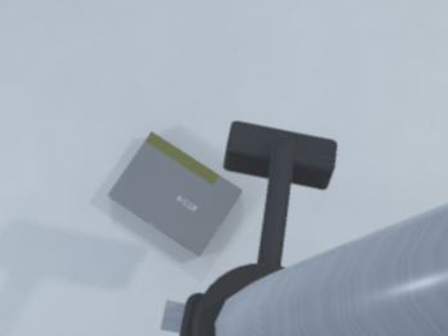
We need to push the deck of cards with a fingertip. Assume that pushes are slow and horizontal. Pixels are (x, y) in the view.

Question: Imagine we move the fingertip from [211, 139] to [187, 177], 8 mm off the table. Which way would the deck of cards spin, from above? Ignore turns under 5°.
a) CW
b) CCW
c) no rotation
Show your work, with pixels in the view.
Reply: In the view, it goes mostly down.
The center of mass is at [175, 194].
The push's line passes through the center of mass.
Pushing down, through the center of mass, slides it with almost no turn.
Answer: c
